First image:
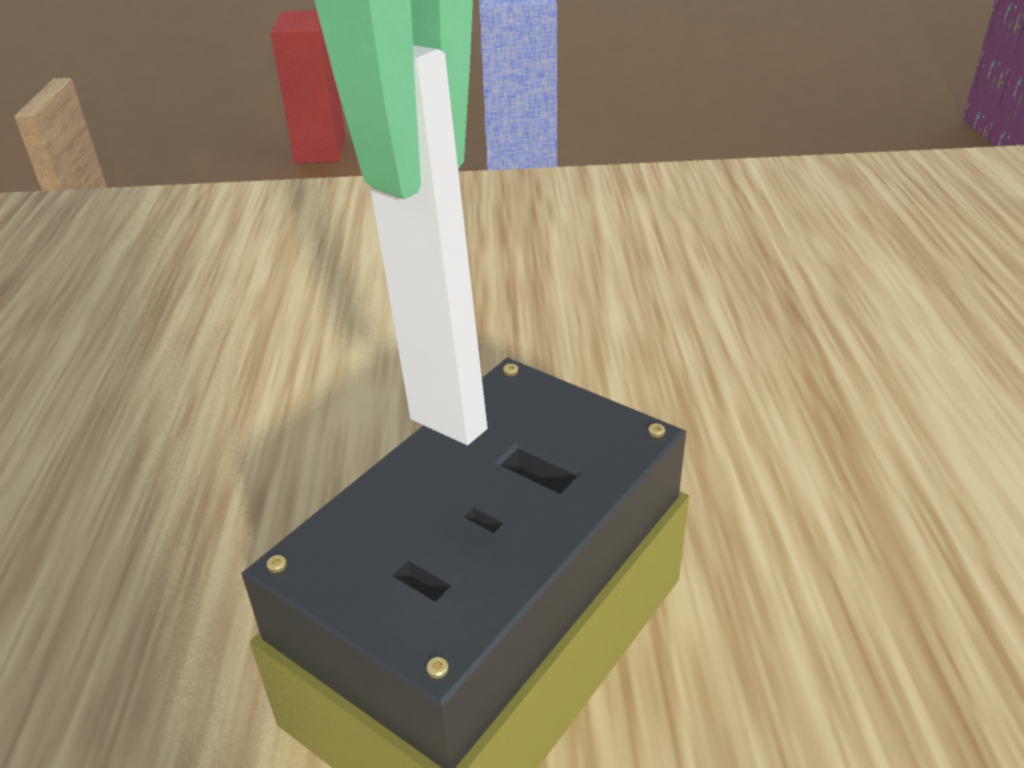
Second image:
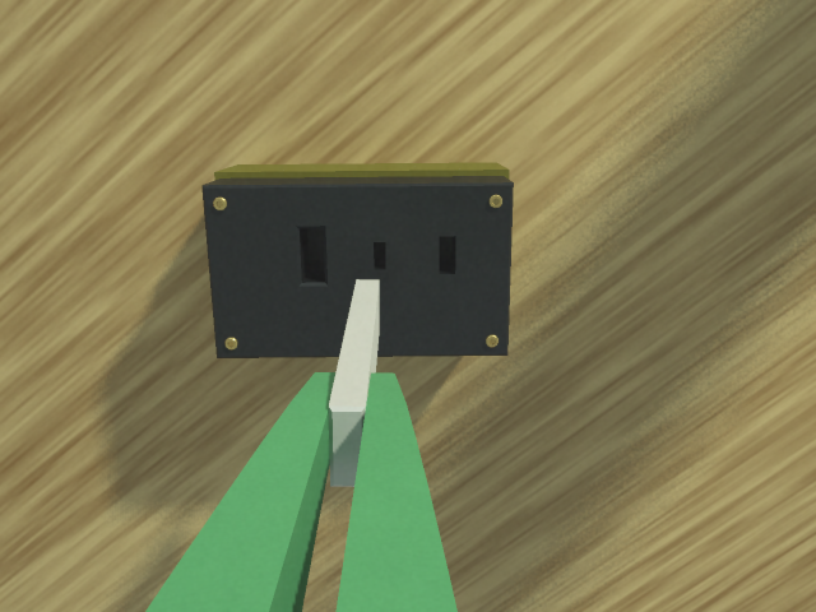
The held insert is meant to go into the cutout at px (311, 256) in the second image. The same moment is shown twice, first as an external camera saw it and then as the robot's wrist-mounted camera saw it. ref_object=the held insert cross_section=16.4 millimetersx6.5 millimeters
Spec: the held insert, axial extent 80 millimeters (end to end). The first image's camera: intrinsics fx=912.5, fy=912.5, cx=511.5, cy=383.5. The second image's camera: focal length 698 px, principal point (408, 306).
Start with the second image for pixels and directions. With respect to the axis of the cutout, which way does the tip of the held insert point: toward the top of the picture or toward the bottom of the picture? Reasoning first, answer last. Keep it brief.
Tip at (368, 306)
50 mm back along its center line: (357, 378)
If it were straight, that would be at (356, 367)
The difference has a component of 11.1 px toward the bottom of the picture
At about 4.27 px/mm, that's 11.1 / 4.27 = 2.6 mm
Its rear end leans asin(2.6 / 50) = 3° that way, so its tip points toward the top of the picture
Answer: Up

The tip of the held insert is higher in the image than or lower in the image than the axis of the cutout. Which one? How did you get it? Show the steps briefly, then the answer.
Tip at (368, 306), cutout at (311, 256)
Gap along the axis ≈ 20.4 mm
Pushed straight in, it lands at (371, 288)
Its miss has a component of 32.4 px toward the bottom of the picture
Scale that way ≈ 3.11 px/mm
Offset = 32.4 / 3.11 = 10.4 mm
Answer: Lower

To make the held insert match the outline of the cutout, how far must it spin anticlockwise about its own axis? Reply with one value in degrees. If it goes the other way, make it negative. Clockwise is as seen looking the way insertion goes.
1

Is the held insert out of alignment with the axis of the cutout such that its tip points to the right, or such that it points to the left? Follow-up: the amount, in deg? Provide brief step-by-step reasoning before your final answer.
Tip at (368, 306)
50 mm back along its center line: (357, 378)
If it were straight, that would be at (356, 367)
The difference has a component of 0.4 px to the right
At about 4.56 px/mm, that's 0.4 / 4.56 = 0.1 mm
Its rear end leans asin(0.1 / 50) = 0° that way
Answer: 0 degrees
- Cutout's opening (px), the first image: (538, 467)
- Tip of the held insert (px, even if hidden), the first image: (448, 426)
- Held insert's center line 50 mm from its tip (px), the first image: (418, 215)
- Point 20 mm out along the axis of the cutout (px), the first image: (536, 401)
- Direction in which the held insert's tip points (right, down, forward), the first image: [0.07, 0.81, 0.58]
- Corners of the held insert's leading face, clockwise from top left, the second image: (359, 281), (376, 281), (376, 330), (359, 330)
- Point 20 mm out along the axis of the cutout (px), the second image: (303, 270)
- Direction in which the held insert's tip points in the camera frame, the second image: [-0.01, -0.32, 0.95]
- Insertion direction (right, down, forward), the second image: [-0.01, -0.27, 0.96]
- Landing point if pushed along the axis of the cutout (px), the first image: (455, 493)

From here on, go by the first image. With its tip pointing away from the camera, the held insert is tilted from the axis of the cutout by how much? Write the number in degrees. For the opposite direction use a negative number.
-2

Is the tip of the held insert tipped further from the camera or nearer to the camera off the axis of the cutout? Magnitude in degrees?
Nearer, 2 degrees
